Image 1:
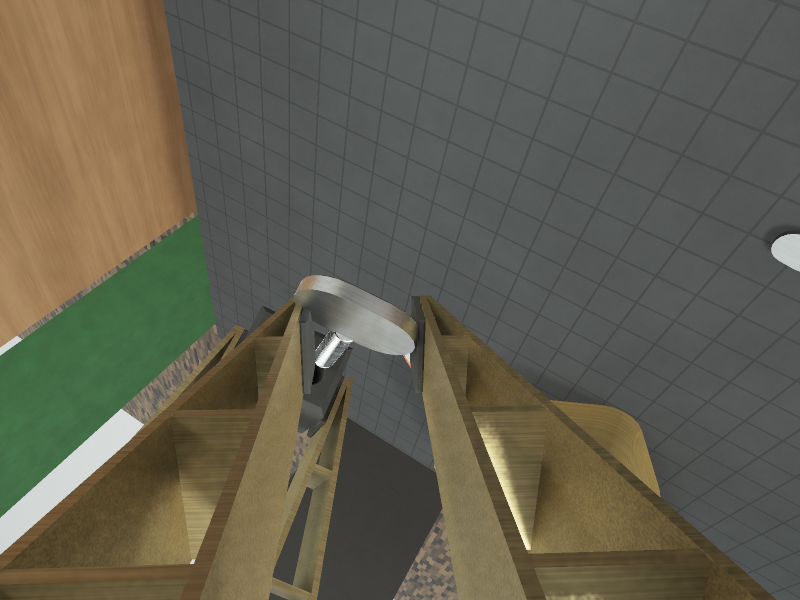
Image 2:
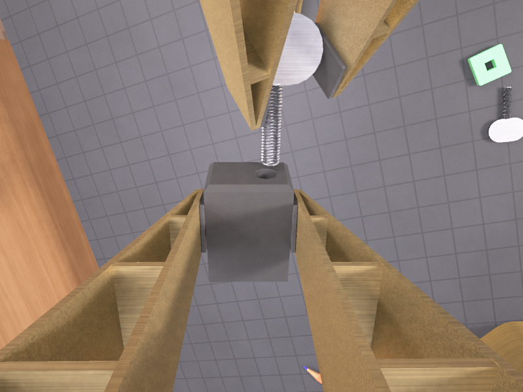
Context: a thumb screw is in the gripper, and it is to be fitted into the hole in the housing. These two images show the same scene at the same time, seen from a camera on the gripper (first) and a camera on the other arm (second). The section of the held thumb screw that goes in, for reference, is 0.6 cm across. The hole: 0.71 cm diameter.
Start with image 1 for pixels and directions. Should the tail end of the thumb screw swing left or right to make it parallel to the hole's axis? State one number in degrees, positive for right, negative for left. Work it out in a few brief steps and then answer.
Tip at [324, 357]
30 mm back along its center line: [352, 323]
If it were straight, that would be at [352, 323]
The difference has a component of 0.0 px right
At about 4.6 px/mm, that's 0.0 / 4.6 = 0.0 mm
Its tail end leans asin(0.0 / 30) = 0° that way
So: 0

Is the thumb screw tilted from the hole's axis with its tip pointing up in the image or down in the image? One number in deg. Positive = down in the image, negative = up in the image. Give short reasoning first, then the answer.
Tip at [324, 357]
30 mm back along its center line: [352, 323]
If it were straight, that would be at [352, 323]
The difference has a component of 0.0 px up in the image
At about 4.48 px/mm, that's 0.0 / 4.48 = 0.0 mm
Its tail end leans asin(0.0 / 30) = 0° that way
So: 0

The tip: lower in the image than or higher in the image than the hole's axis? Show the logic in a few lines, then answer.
Tip at [324, 357], hole at [310, 370]
Gap along the axis ≈ 2.1 mm
Pushed straight in, it lands at [322, 359]
Its miss has a component of 12.2 px up in the image
Scale that way ≈ 3.73 px/mm
Offset = 12.2 / 3.73 = 3.3 mm
So: higher
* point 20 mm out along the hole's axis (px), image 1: [326, 351]
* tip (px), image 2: [270, 162]
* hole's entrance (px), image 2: [265, 173]
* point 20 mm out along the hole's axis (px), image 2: [267, 111]
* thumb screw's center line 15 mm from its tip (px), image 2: [271, 117]
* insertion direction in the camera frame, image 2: [-0.01, 0.88, 0.48]
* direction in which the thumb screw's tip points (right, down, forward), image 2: [-0.01, 0.88, 0.48]
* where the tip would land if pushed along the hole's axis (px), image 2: [270, 168]
